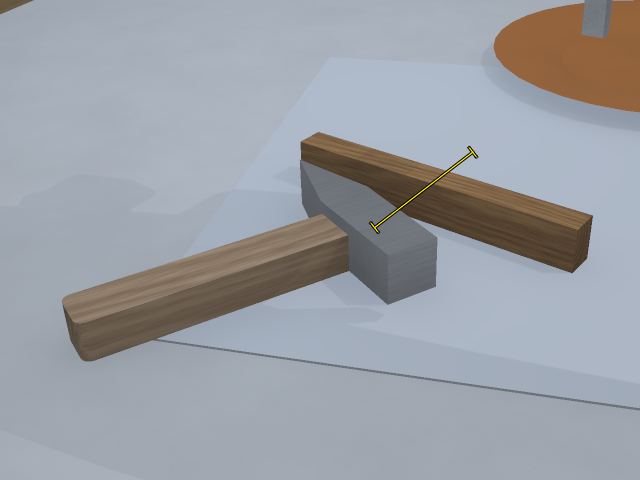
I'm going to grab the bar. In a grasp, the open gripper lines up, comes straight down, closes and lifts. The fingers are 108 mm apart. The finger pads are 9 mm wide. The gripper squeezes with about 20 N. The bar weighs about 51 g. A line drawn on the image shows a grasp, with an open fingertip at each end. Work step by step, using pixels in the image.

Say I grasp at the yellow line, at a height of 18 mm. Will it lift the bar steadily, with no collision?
Open fingertips: (374, 227) and (472, 152)
Way in: a finger hits the hammer at (381, 212).
Answer: No.
